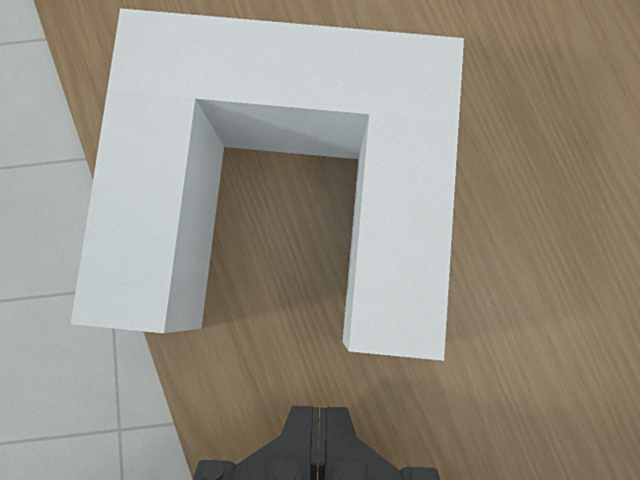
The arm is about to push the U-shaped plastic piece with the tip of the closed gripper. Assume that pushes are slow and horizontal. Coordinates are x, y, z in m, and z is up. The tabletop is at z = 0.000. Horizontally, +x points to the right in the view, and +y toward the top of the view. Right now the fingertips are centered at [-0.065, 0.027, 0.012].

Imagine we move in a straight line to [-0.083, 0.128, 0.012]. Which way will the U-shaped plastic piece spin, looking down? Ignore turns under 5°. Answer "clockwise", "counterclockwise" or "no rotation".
no rotation

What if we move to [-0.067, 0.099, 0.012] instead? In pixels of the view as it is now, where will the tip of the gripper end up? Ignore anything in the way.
[310, 137]

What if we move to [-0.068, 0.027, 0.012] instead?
[307, 421]
